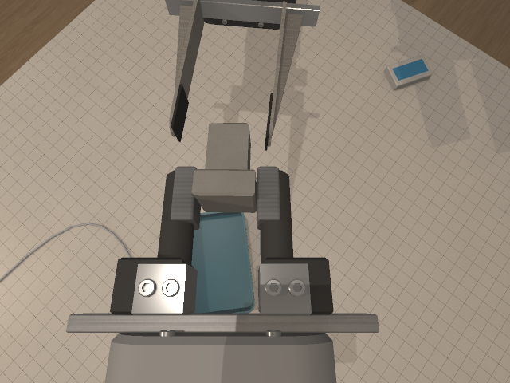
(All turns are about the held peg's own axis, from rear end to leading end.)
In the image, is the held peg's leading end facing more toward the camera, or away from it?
Away
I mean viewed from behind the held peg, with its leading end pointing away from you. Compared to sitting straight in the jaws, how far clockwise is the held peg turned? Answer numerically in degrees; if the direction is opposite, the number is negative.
-3
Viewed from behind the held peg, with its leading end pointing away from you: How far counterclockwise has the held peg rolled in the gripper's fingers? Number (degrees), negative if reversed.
3
